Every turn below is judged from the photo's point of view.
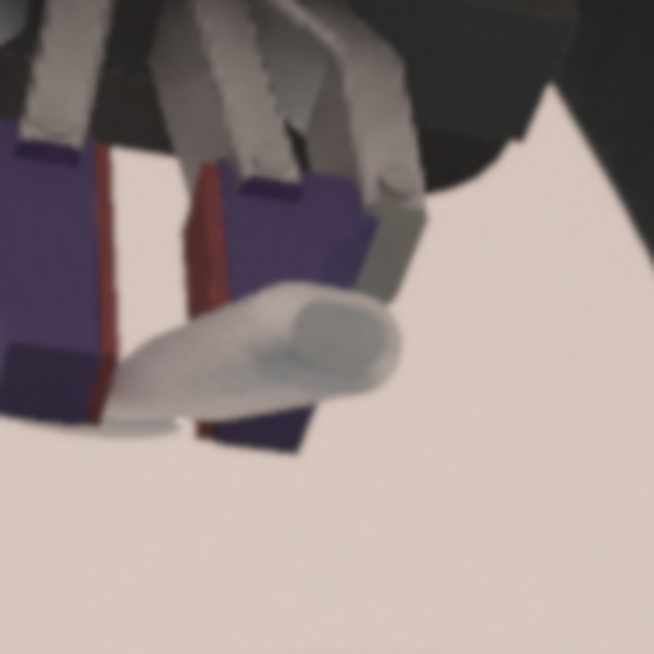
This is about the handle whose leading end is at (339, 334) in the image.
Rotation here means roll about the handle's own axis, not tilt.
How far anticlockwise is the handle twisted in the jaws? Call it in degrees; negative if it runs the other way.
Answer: -2

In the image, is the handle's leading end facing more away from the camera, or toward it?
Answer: toward
